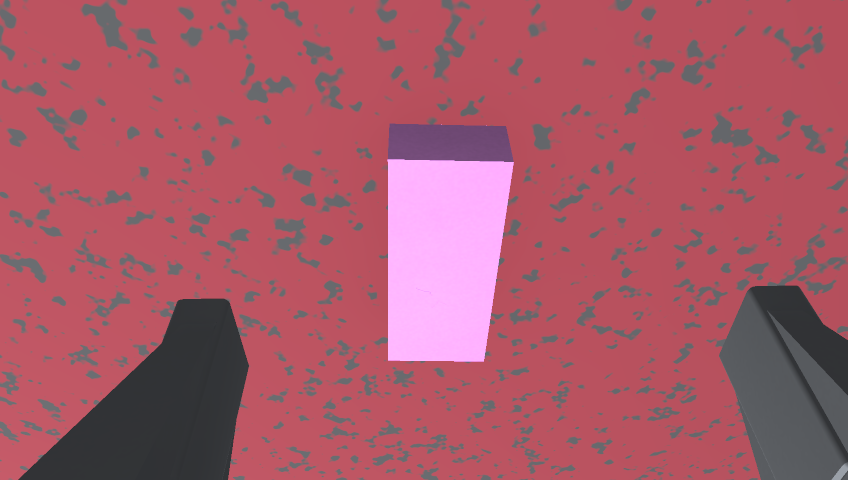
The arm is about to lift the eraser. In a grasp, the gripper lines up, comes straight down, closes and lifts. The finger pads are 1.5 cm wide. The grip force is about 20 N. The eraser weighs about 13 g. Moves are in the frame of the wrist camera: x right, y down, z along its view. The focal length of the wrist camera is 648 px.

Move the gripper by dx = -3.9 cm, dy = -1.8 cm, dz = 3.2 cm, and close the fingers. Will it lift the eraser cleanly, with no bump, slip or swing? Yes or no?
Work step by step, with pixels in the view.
Open fingertips: [97, 226] and [474, 218]
Their height above the table: 0.4 cm
Way in: a finger hits the eraser at [481, 214].
Answer: No

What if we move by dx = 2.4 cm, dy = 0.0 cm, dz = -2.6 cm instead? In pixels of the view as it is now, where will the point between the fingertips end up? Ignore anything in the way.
[698, 356]

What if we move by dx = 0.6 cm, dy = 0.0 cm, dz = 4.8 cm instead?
[491, 300]

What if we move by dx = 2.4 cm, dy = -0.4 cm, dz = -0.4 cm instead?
[644, 305]

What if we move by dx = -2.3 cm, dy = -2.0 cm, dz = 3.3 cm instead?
[364, 214]

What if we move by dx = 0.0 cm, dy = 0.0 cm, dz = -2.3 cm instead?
[502, 352]

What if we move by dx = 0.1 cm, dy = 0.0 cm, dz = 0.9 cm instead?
[485, 321]

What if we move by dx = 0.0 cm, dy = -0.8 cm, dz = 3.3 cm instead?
[471, 270]
